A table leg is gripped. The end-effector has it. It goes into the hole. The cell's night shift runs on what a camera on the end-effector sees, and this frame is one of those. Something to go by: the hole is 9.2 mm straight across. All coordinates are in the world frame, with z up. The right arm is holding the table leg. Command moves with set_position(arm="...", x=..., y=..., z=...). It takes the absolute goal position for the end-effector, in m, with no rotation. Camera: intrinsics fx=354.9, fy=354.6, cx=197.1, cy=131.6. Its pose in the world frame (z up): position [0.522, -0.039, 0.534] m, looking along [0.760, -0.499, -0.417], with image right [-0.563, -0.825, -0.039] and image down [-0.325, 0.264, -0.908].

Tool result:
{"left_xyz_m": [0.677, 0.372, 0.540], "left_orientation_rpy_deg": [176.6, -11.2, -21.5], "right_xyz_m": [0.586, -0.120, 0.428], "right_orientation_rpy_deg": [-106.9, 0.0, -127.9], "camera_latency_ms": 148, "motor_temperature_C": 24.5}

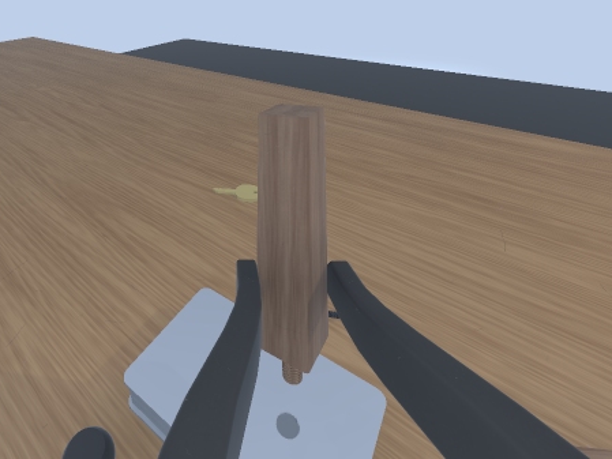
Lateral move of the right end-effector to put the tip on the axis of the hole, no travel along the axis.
set_position(arm="right", x=0.582, y=-0.115, z=0.428)
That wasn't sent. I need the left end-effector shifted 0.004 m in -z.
set_position(arm="left", x=0.677, y=0.372, z=0.536)
